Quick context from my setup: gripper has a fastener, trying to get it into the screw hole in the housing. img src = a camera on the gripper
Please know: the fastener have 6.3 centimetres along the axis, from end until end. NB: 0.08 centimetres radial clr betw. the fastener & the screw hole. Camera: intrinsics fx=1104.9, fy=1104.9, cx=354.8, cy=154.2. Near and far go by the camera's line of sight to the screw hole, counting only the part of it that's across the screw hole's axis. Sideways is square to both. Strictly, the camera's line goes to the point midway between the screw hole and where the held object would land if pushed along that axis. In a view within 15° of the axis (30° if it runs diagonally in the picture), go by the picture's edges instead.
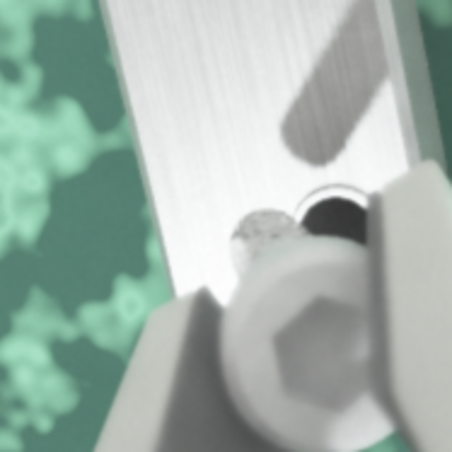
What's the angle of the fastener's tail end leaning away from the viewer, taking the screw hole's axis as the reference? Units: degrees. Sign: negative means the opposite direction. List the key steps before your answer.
Tip at (266, 244)
50 mm back along its center line: (310, 320)
If it were straight, that would be at (149, 417)
The difference has a component of 150.4 px toward the viewer
At about 10.89 px/mm, that's 150.4 / 10.89 = 13.8 mm
Its tail end leans asin(13.8 / 50) = 16° that way, so its tip points away from the viewer
Final answer: -16
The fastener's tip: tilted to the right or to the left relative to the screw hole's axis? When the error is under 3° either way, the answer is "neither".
left
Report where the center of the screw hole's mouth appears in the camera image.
(337, 234)
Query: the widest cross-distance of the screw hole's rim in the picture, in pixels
80 px
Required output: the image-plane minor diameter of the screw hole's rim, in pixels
75 px
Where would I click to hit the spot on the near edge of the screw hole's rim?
(356, 201)
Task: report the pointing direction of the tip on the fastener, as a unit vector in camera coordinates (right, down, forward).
[-0.15, -0.05, 0.99]
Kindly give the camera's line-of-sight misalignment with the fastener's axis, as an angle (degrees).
8°
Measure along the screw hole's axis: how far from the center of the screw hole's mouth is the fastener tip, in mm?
18.3 mm
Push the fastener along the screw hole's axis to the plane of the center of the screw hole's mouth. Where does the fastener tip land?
(291, 207)
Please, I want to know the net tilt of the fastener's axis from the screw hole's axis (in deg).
18°
